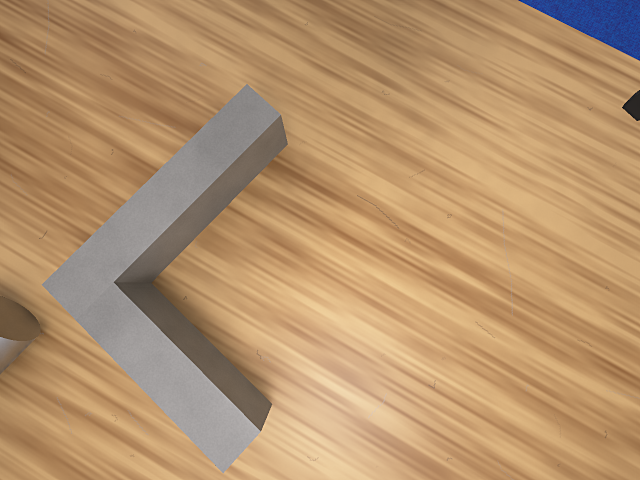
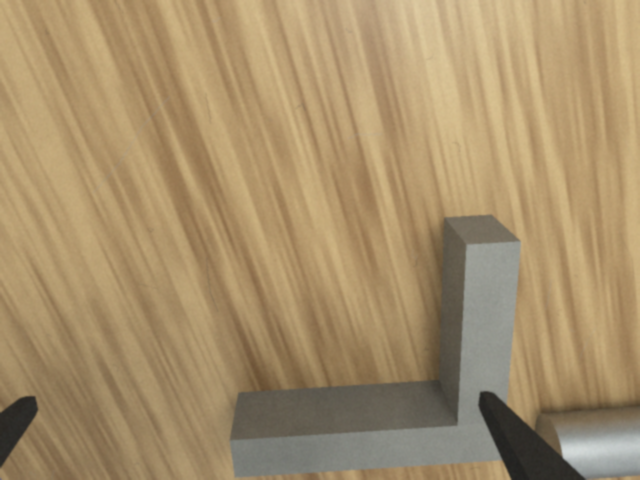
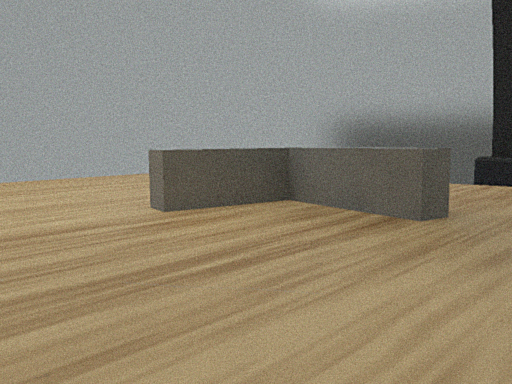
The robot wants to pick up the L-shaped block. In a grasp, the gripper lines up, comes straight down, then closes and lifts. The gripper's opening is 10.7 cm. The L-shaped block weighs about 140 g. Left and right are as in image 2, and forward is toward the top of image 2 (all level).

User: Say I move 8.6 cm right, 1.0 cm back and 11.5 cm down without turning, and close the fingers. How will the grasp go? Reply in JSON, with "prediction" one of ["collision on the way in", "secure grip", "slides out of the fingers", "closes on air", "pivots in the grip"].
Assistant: {"prediction": "secure grip"}

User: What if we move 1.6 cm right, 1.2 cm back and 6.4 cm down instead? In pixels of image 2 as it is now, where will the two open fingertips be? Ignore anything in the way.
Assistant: [171, 314] and [464, 313]

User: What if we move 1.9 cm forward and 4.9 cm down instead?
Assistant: [99, 253] and [437, 252]

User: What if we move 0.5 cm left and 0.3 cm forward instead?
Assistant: [15, 393] and [461, 388]

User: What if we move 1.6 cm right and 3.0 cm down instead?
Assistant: [140, 336] and [500, 333]
